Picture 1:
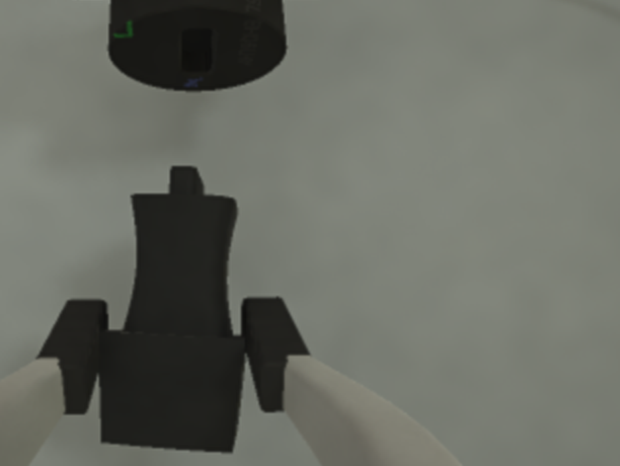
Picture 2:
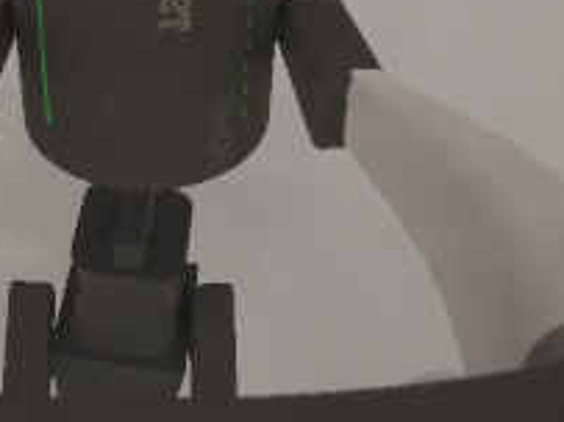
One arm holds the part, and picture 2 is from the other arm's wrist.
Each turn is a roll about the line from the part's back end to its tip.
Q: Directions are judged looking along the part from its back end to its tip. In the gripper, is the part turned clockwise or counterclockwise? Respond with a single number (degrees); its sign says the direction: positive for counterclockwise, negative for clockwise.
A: +7
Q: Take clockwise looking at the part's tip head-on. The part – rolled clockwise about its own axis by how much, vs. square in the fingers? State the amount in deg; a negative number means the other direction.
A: +7
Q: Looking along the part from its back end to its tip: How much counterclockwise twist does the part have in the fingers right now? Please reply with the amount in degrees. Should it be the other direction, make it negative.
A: +7
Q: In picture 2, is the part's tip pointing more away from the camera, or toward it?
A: Toward
